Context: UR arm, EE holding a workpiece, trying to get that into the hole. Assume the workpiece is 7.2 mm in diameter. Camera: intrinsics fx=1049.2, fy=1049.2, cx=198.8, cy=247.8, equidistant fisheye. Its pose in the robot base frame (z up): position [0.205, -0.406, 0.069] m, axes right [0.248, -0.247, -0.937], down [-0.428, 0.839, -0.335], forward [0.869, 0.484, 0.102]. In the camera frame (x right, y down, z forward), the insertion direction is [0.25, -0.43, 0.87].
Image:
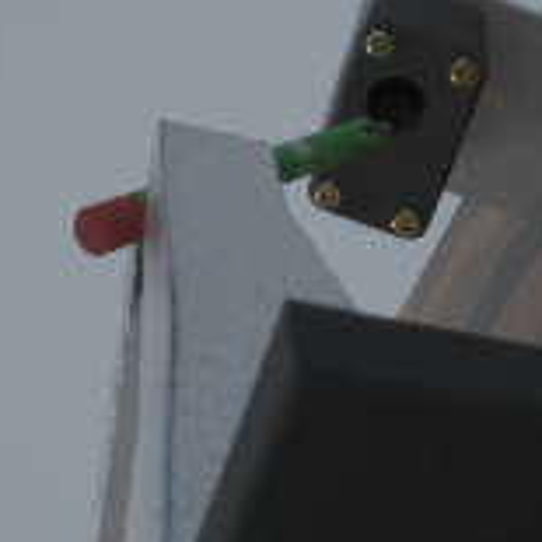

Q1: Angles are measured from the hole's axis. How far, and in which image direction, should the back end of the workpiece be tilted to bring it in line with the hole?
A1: 20° to the right

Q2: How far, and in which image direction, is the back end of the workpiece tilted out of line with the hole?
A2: 20° to the left

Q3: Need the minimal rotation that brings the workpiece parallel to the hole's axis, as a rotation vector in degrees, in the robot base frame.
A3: [0, -20, -4]

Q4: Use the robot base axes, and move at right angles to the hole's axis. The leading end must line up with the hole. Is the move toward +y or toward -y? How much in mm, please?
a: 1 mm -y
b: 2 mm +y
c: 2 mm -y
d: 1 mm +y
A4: c

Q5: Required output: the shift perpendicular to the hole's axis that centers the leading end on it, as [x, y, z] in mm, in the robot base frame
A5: [0.0, -1.5, 0.1]

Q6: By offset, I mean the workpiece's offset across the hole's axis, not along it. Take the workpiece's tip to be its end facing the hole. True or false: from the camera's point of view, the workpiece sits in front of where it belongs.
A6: False

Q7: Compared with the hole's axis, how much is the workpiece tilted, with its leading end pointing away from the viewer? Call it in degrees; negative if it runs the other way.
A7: +6

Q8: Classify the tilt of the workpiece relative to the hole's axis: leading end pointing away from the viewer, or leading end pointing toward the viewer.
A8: away
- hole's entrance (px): (395, 106)
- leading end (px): (390, 126)
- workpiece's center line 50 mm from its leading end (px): (283, 164)
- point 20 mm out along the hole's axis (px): (388, 134)
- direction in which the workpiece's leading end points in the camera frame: [0.54, -0.23, 0.81]

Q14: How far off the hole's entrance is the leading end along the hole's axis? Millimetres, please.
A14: Can't tell exactly from this far: roughly 2 to 27 mm. A closer look would settle it.
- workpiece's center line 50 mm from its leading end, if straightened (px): (367, 217)
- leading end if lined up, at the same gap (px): (391, 120)
